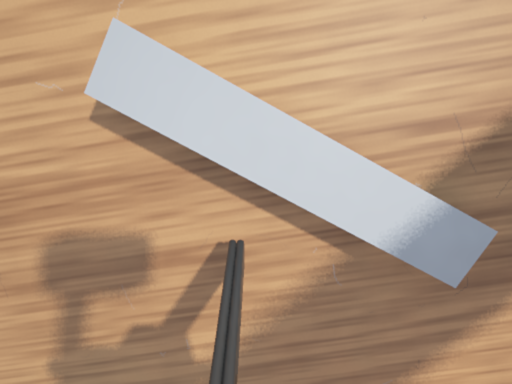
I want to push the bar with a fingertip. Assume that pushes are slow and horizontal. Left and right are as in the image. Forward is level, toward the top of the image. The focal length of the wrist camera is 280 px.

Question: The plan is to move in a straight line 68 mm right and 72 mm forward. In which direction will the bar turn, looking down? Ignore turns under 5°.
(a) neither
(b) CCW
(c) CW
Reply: b
